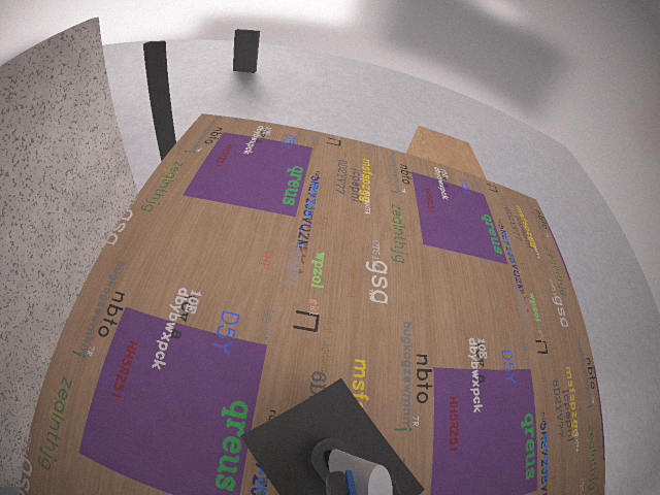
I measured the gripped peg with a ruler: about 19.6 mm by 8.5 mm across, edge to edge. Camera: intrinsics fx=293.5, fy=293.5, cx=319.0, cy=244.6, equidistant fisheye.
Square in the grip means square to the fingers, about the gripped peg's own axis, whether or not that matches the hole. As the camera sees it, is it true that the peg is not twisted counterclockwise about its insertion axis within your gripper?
No
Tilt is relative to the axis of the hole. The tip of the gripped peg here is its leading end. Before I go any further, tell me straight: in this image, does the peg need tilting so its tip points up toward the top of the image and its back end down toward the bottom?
No
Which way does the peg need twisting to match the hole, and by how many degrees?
Counterclockwise, 32°
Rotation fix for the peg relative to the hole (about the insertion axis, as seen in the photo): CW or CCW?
CCW
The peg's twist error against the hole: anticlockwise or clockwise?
The twist error is clockwise.
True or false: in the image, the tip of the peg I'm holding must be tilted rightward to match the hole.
False
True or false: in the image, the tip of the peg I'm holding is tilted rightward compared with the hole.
True
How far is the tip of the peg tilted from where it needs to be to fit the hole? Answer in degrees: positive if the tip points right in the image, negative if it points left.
+3°
